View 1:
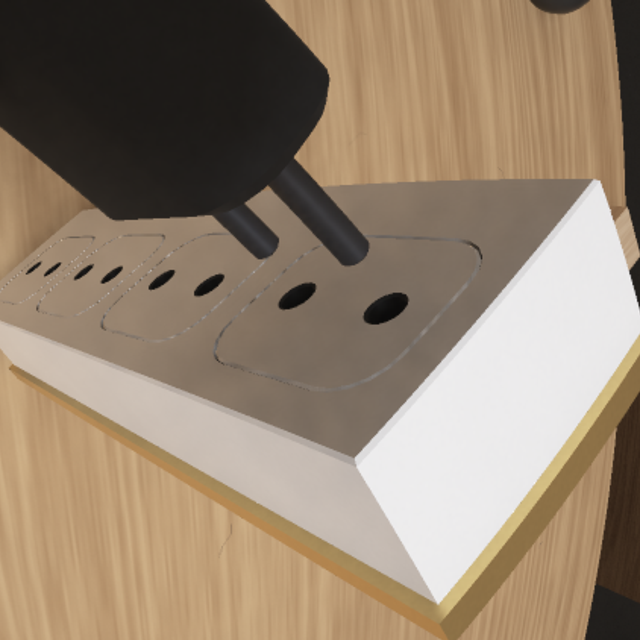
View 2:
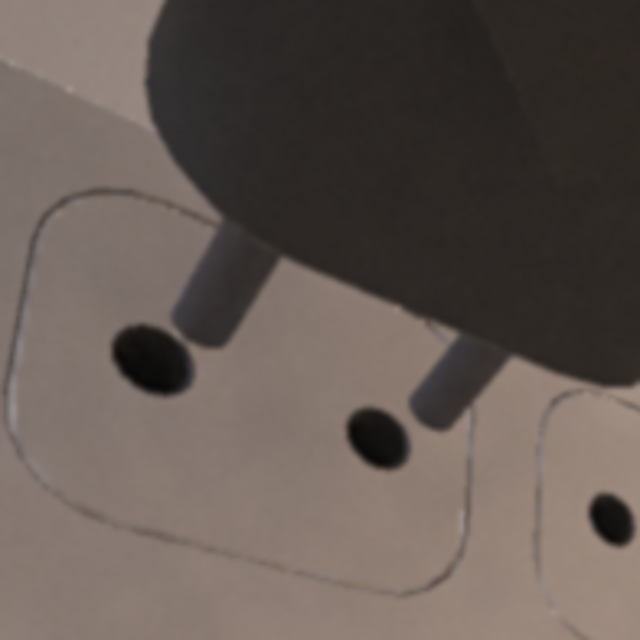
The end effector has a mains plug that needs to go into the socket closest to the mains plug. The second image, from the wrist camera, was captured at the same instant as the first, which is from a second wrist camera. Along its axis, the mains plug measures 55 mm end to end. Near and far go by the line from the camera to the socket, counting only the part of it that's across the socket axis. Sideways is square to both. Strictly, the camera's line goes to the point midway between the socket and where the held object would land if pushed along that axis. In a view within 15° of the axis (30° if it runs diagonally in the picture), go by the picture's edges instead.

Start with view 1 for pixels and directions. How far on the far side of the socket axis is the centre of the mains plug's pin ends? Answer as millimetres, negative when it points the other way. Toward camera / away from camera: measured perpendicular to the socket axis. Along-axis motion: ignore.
1
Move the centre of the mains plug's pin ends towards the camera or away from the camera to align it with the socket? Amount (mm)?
1 mm towards
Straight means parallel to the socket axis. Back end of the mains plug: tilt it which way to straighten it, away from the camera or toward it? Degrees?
Away from the camera, 7°
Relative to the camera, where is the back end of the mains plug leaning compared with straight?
Toward the camera
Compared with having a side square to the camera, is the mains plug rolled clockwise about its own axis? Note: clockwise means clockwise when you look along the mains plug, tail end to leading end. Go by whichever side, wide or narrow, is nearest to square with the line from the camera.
No
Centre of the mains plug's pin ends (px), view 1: (309, 252)
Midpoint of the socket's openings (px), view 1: (338, 301)
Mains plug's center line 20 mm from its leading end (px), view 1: (207, 147)
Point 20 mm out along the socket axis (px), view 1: (263, 178)
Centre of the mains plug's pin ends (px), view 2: (321, 375)
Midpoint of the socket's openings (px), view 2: (273, 402)
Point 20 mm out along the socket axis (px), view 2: (379, 299)
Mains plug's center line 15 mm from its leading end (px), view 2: (405, 256)
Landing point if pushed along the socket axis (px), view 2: (283, 411)
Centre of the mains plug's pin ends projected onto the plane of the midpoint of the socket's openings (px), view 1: (337, 298)
